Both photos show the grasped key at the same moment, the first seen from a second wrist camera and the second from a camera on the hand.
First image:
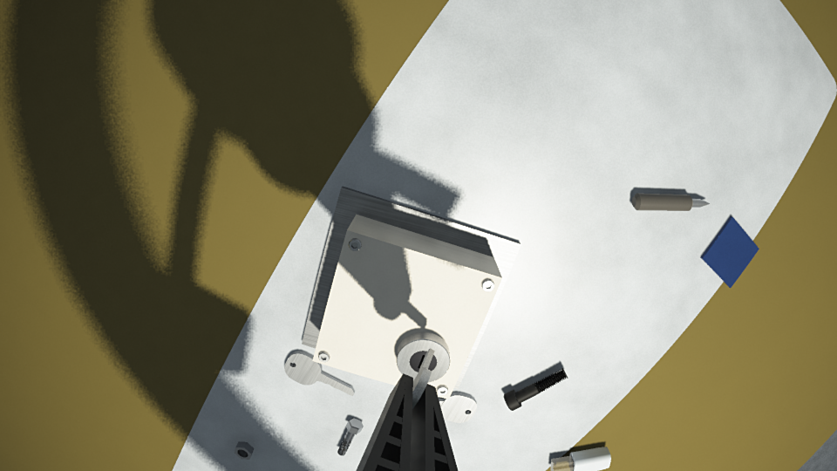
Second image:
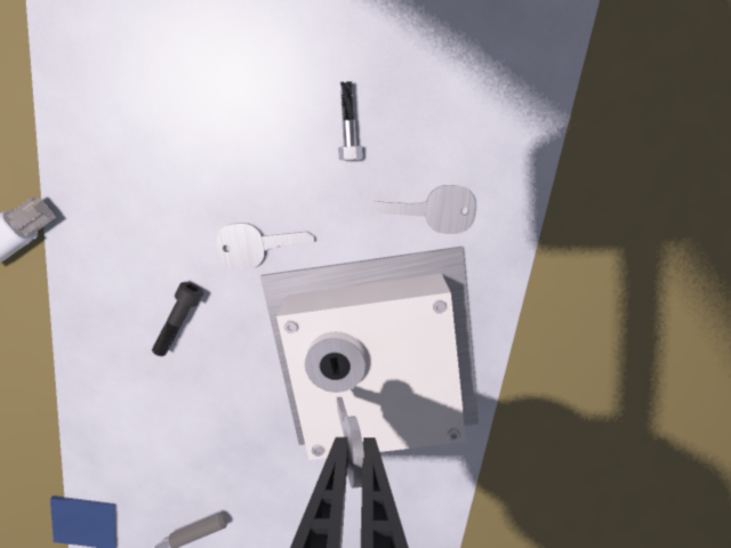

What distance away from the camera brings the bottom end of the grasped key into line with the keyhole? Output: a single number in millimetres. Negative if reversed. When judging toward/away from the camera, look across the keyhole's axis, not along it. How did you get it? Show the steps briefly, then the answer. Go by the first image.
The first image: tip at (429, 352), keyhole at (423, 362)
The second image: tip at (339, 399), keyhole at (335, 366)
Let g be the gap along the axis, d the offset away from the first image's camera, and s the offset to the right in the first image
s ≈ 3.2 mm
In the first image it looks -4.7 mm out along the axis: 0.56 g + 0.83 d - 0.01 s = -4.7
In the second image it looks 13.5 mm out along the axis: 0.48 g - 0.71 d + 0.51 s = 13.5
Solving: g = 8.2 mm, d = -11.2 mm
Answer: 11.2
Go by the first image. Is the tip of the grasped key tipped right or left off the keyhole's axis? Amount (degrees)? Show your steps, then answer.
Tip at (429, 352)
30 mm back along its center line: (416, 386)
If it were straight, that would be at (430, 391)
The difference has a component of 14.0 px left
At about 2.41 px/mm, that's 14.0 / 2.41 = 5.8 mm
Its back end leans asin(5.8 / 30) = 11° that way, so its tip points right
Answer: right, 11 deg
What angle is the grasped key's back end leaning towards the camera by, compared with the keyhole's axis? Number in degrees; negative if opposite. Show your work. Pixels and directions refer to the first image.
Tip at (429, 352)
30 mm back along its center line: (416, 386)
If it were straight, that would be at (430, 391)
The difference has a component of 3.6 px towards the camera
At about 1.87 px/mm, that's 3.6 / 1.87 = 1.9 mm
Its back end leans asin(1.9 / 30) = 4° that way, so its tip points away from the camera
Answer: 4
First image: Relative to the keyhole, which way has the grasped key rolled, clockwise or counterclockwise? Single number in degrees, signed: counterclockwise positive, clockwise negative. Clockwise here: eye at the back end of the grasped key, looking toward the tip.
-10
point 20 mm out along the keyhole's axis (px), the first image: (422, 386)
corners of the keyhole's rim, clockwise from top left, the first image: (422, 354), (429, 356), (423, 369), (417, 367)
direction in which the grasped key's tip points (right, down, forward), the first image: [0.21, -0.24, 0.95]
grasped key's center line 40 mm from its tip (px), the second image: (355, 457)
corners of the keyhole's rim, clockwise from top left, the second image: (329, 358), (336, 357), (340, 374), (333, 375)
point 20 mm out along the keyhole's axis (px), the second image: (331, 390)
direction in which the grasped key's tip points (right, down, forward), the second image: [-0.18, -0.27, 0.94]
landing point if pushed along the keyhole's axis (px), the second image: (340, 389)
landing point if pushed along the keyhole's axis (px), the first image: (429, 343)
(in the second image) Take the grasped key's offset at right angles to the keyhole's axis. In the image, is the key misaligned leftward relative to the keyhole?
No
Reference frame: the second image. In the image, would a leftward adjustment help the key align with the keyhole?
Yes
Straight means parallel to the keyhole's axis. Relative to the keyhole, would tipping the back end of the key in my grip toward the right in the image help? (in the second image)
No
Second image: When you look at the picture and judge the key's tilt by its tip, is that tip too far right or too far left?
The tip is too far left.
